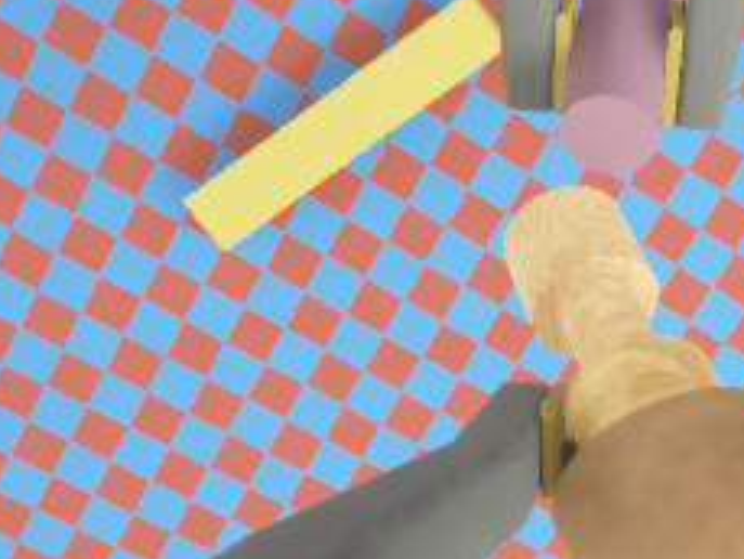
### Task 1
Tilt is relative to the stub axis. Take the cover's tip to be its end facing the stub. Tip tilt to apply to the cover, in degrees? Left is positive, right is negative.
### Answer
-23°
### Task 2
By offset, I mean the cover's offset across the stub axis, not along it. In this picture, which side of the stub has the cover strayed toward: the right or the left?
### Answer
It has strayed toward the left.
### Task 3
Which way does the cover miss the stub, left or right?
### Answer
left
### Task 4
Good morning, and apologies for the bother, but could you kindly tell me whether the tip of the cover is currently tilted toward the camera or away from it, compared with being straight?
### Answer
Away
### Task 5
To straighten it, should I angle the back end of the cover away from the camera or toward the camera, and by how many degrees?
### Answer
Away from the camera, 8 degrees
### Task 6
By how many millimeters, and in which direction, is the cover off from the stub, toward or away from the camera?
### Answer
16.3 mm away from the camera
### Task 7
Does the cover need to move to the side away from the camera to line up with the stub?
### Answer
No
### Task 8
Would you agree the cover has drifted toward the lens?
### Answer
No
